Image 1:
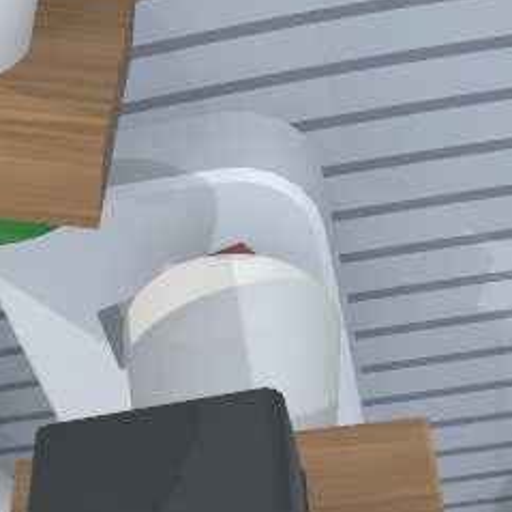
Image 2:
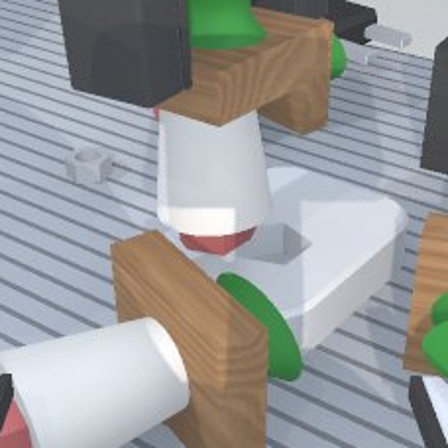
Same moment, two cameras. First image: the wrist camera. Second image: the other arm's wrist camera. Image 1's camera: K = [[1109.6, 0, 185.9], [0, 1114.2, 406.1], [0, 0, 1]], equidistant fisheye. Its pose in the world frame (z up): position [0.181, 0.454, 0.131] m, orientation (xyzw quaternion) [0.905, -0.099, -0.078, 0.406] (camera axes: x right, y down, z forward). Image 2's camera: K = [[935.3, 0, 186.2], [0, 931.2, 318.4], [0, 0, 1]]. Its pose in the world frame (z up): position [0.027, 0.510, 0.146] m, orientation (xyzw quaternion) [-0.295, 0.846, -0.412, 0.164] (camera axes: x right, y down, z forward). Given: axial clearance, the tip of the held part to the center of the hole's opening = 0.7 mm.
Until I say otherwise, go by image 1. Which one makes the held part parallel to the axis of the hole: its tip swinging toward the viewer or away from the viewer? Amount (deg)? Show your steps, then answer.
If it were straight, the held part would be seen about 43° from end-on
It's seen about 42° from end-on
Its rear end leans 43 - 42 = 1° toward the viewer, so its tip points away from the viewer
Answer: 1° toward
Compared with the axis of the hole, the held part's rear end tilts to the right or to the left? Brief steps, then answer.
Tip at x=230, y=289
10 mm back along its center line: x=232, y=338
If it were straight, that would be at x=227, y=339
The difference has a component of 4.5 px to the right
At about 7.42 px/mm, that's 4.5 / 7.42 = 0.6 mm
Its rear end leans asin(0.6 / 10) = 3° that way, so its tip points to the left
Answer: right
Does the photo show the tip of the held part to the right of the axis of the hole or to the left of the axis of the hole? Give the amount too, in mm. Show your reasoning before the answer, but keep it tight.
Tip at x=230, y=289, hole at x=163, y=334
Gap along the axis ≈ 0.7 mm
Pushed straight in, it lands at x=230, y=285
Its miss has a component of 62.7 px to the right
Scale that way ≈ 6.9 px/mm
Offset = 62.7 / 6.9 = 9.1 mm
Answer: 9.1 mm right
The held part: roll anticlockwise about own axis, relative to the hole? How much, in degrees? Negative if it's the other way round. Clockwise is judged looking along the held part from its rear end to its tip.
-5
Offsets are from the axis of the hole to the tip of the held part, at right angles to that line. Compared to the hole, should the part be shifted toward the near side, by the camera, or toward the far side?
Toward the far side, 10.7 mm.
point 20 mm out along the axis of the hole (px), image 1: x=153, y=438
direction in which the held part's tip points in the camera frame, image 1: [0.00, -0.74, 0.67]
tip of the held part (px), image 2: x=216, y=239
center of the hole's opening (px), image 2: x=271, y=243
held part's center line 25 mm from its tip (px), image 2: x=210, y=150
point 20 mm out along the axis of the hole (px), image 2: x=273, y=174
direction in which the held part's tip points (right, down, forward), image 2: [0.08, 0.82, 0.57]
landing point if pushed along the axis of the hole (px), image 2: x=216, y=241
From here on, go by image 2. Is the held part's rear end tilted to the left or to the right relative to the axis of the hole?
left
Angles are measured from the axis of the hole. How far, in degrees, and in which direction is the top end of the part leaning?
3° to the left
